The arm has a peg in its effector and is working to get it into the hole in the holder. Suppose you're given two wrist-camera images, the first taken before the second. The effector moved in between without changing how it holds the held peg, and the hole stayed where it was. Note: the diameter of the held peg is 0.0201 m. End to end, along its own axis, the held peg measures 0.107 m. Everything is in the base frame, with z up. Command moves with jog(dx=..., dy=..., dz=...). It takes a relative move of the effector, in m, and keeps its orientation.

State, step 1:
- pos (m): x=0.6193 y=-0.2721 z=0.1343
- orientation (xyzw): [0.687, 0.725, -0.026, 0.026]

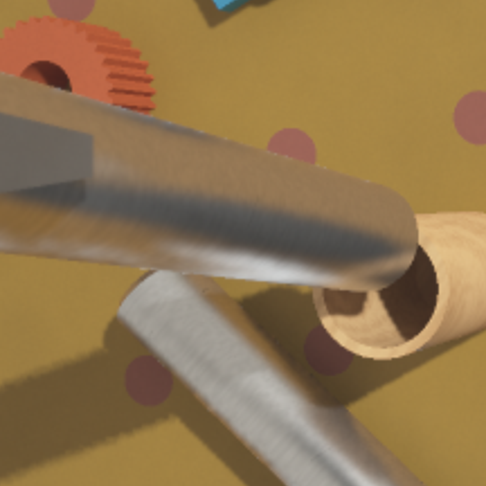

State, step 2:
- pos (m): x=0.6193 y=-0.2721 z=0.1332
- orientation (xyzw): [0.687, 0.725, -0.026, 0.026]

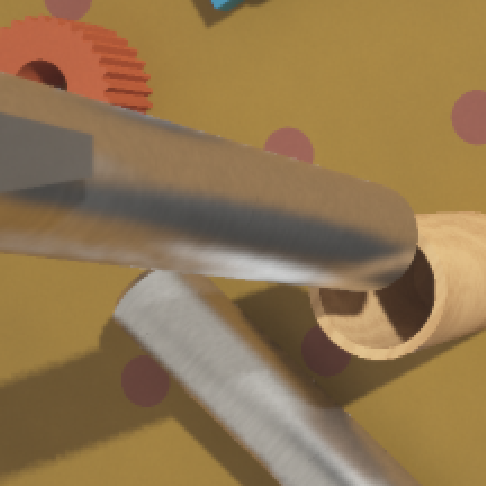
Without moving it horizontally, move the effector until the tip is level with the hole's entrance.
jog(dx=0.0000, dy=0.0000, dz=-0.0014)
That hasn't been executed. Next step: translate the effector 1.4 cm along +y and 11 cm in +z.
jog(dx=0.0000, dy=0.0140, dz=0.1100)
